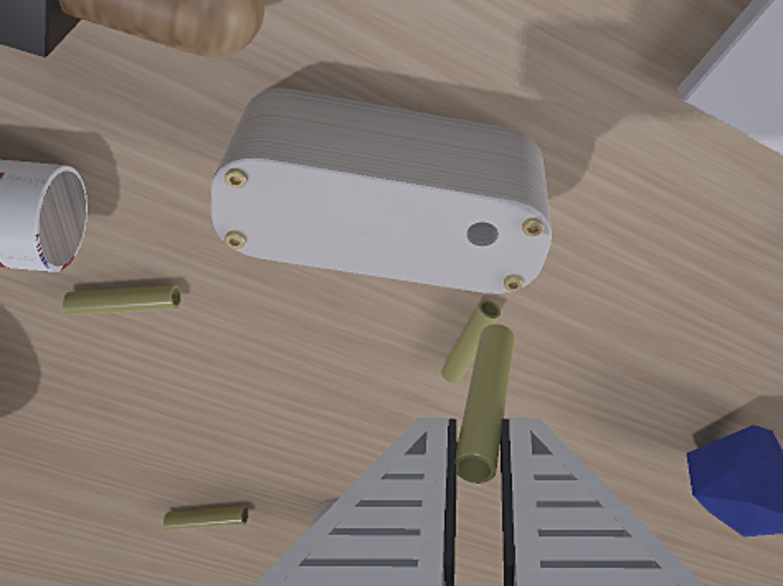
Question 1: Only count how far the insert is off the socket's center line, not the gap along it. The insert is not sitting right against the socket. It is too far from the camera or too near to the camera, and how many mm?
Too far from the camera, by 2.9 mm.
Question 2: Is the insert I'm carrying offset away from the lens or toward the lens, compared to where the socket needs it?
It's offset away from the lens.
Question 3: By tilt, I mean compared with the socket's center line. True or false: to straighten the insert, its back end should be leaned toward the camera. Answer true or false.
false
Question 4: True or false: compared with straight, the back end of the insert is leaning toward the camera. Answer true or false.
true
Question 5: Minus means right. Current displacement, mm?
-2.7 mm
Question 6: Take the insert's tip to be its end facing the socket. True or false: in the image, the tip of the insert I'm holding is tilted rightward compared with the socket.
True
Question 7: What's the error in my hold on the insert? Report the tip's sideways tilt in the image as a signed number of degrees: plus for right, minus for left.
8°
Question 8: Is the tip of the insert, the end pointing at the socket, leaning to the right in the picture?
Yes
